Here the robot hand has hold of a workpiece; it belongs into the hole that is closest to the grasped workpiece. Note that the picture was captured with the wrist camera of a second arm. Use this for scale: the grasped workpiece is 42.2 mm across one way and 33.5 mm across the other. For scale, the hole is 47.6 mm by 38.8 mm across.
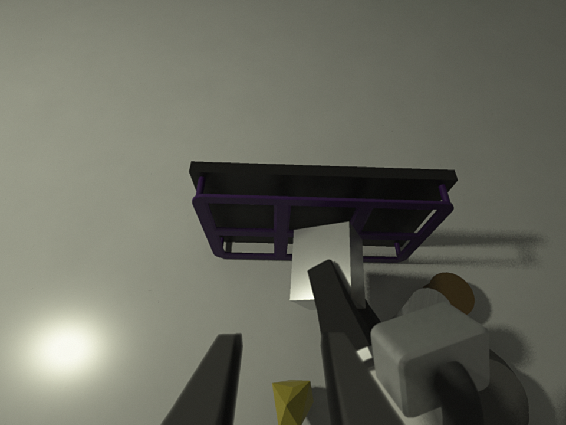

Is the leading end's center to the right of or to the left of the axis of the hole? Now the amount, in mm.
5.6 mm right
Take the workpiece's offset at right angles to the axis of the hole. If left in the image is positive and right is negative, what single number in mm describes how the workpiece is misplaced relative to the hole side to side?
-5.6 mm
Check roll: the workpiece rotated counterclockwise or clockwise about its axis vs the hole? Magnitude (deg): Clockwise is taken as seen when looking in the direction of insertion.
29° counterclockwise
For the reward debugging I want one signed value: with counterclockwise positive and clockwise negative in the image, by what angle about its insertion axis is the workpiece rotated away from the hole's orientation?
29°
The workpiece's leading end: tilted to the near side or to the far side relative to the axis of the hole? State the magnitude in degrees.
3° to the near side
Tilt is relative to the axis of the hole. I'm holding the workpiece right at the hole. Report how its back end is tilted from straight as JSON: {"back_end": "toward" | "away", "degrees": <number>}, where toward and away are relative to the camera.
{"back_end": "away", "degrees": 3}
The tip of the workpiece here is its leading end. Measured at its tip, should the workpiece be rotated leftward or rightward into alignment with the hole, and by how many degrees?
Leftward, 3°
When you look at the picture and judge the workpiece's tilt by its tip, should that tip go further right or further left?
The tip should go further left.
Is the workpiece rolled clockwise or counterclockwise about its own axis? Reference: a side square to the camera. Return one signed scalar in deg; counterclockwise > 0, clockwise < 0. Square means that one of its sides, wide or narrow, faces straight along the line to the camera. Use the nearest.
21
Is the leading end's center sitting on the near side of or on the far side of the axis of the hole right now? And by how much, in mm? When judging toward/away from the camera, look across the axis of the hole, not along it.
1.3 mm to the far side
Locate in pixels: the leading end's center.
(328, 234)
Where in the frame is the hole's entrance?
(320, 221)
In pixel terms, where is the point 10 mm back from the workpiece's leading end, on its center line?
(328, 247)
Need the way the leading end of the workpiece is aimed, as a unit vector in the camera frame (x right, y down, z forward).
[0.06, -0.89, 0.46]
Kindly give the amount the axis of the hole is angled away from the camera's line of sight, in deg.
61
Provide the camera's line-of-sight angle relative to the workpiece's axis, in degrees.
66
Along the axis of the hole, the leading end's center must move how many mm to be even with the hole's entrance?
11.4 mm
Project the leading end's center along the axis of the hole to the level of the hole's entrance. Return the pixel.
(327, 221)
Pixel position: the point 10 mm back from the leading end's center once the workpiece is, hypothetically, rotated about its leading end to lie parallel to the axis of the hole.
(329, 246)
